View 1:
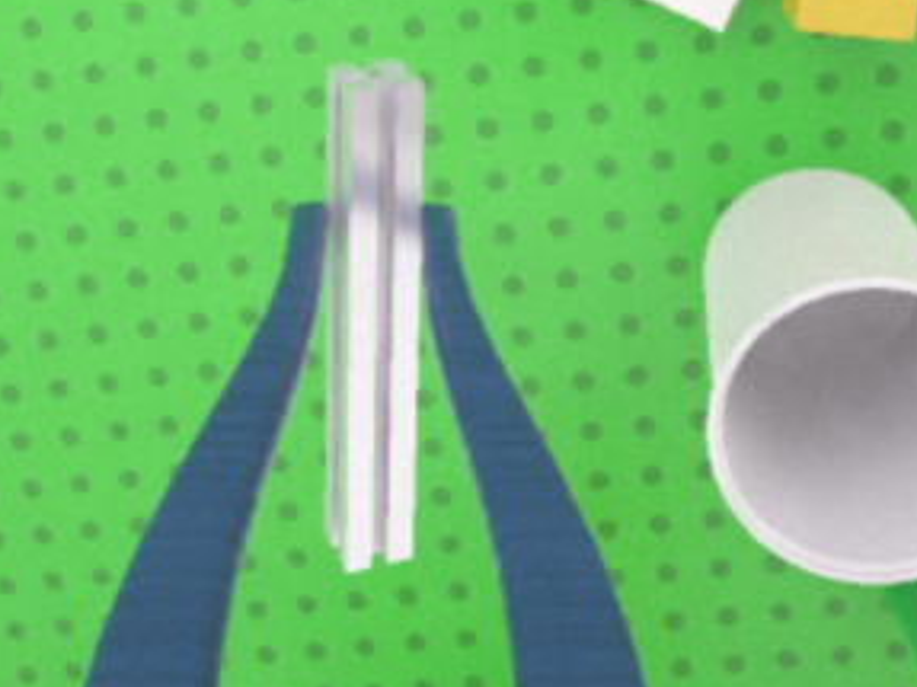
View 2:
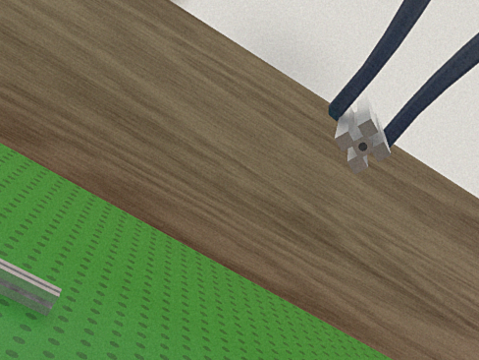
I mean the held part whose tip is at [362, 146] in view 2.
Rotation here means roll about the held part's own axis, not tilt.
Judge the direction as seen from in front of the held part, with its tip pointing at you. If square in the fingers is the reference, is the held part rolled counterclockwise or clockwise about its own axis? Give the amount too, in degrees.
21° clockwise

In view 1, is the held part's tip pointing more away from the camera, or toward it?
Away

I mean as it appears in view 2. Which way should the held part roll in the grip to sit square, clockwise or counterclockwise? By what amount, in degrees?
21° counterclockwise

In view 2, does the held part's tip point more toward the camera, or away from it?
Toward
